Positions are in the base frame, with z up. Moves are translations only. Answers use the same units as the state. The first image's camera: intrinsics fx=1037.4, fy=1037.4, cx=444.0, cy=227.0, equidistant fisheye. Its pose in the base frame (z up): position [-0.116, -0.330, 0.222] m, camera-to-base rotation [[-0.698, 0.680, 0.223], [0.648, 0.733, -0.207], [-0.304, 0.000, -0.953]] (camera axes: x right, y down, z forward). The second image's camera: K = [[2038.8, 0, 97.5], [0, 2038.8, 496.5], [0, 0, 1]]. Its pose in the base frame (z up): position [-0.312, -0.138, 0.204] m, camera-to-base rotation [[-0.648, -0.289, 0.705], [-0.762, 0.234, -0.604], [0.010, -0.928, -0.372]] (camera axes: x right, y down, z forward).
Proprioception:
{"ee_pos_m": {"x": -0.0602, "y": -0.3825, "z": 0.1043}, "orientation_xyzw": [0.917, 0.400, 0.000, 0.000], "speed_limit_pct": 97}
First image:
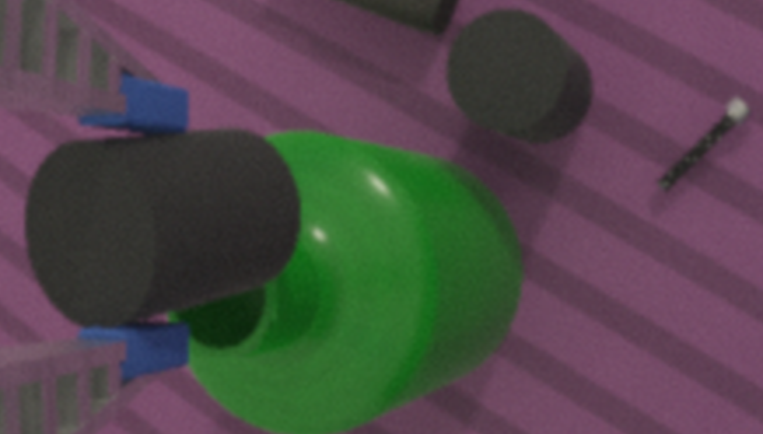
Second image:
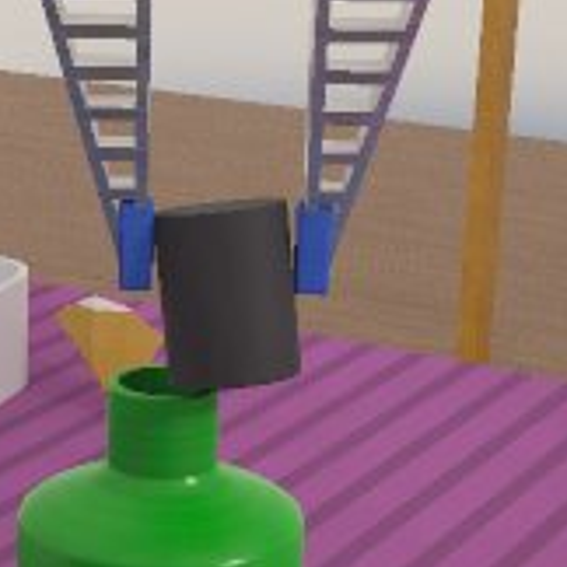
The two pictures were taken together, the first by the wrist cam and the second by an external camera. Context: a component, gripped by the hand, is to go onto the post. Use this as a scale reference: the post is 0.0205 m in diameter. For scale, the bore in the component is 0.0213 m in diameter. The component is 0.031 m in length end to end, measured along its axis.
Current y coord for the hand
-0.3825 m

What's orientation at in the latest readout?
[0.917, 0.400, 0.000, 0.000]

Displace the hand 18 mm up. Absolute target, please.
{"x": -0.0602, "y": -0.3825, "z": 0.1223}
